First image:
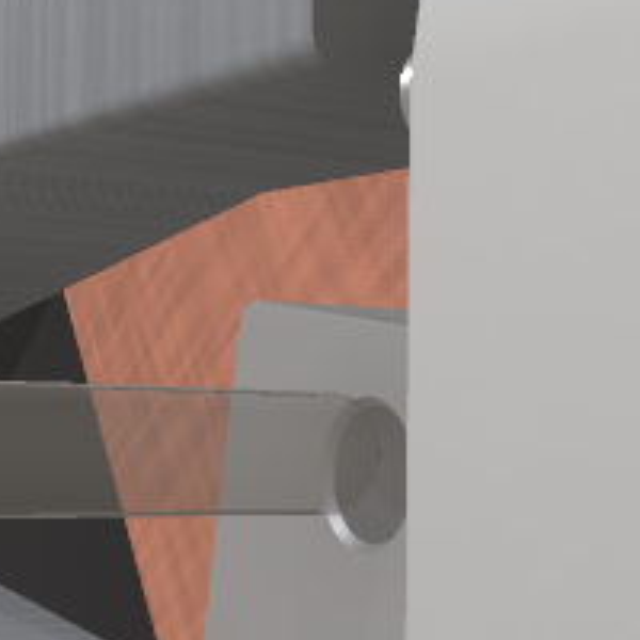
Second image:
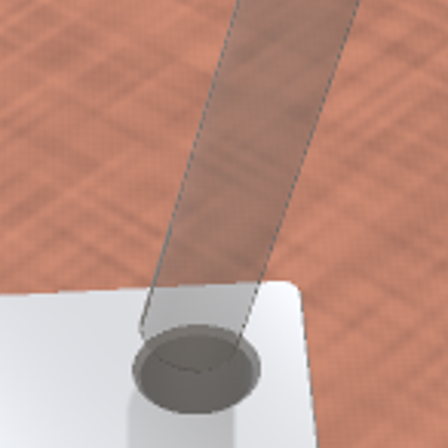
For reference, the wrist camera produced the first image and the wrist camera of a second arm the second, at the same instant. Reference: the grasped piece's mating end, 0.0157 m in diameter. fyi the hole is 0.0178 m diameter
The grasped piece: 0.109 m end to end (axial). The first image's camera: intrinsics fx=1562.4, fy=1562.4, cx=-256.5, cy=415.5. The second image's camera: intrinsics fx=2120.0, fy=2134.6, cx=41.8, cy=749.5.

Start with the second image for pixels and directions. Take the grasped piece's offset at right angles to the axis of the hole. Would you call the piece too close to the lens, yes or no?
No
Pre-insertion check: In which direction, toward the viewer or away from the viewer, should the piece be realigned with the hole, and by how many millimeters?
Toward the viewer, 2 mm
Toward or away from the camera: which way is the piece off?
Away from the camera
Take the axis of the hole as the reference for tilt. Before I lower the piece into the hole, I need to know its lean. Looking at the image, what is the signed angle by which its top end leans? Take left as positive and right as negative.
-15°
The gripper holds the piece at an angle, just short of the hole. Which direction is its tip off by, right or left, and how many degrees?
Left, 15 degrees
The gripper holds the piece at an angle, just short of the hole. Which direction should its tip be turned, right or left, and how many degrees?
Right, 15 degrees
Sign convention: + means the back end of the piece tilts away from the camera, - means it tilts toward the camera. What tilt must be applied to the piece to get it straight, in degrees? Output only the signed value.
-2
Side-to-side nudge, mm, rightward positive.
1 mm
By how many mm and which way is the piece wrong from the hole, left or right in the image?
1 mm left
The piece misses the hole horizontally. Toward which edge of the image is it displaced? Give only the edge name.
left
